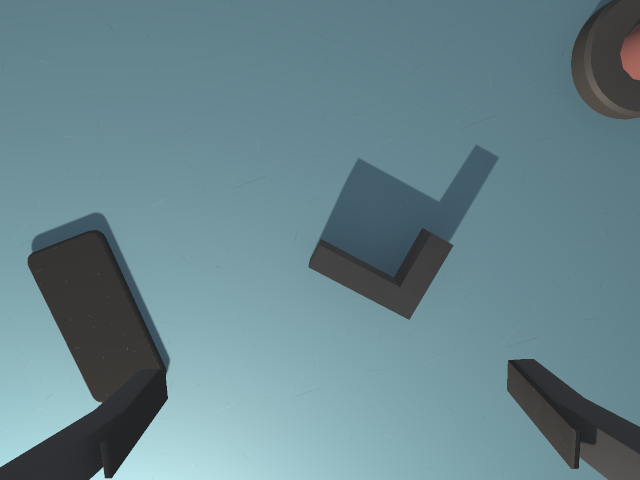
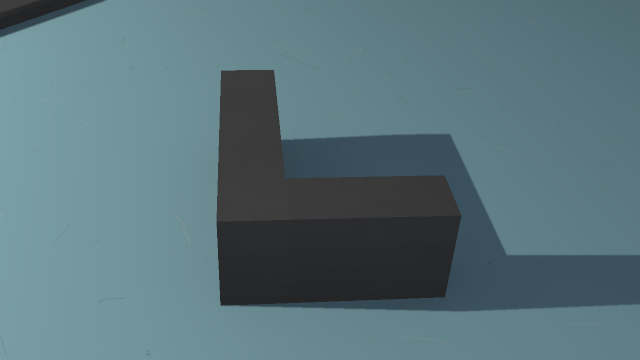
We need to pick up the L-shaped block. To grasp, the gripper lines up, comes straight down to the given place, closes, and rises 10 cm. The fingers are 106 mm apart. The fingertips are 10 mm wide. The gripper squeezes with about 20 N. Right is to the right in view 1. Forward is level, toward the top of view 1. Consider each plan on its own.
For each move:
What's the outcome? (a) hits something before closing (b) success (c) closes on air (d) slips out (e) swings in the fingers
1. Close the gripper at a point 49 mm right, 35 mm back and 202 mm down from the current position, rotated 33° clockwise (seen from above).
a
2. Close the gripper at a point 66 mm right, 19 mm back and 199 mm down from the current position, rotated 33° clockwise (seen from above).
b
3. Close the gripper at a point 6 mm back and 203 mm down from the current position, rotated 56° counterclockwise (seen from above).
b
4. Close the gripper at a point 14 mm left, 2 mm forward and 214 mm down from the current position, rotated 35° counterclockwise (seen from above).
d
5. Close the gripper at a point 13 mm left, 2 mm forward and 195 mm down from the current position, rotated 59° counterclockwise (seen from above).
b
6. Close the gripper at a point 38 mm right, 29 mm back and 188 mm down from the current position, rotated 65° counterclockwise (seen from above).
c
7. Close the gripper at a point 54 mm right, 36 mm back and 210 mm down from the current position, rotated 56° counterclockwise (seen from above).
a
